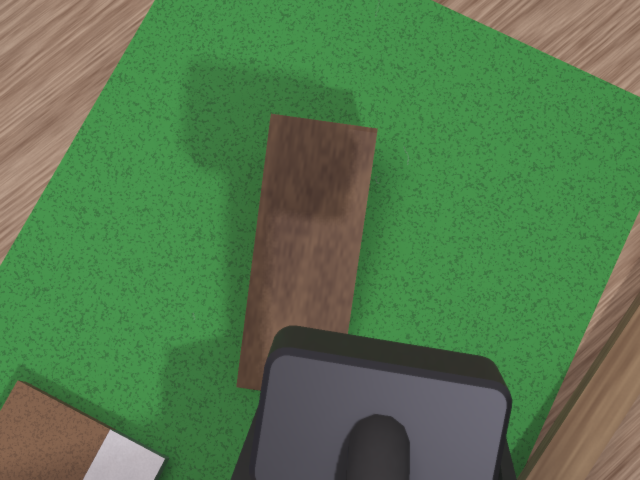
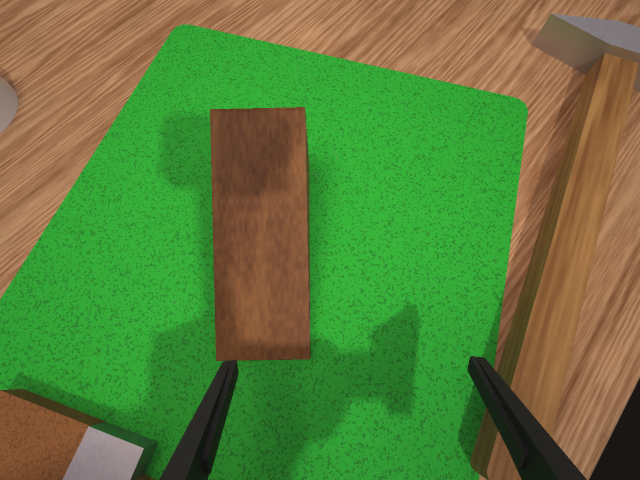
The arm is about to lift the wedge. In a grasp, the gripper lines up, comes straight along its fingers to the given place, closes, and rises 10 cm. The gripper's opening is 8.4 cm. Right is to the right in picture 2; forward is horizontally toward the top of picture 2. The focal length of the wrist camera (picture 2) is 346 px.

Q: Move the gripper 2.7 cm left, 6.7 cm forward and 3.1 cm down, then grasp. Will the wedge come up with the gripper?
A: Yes
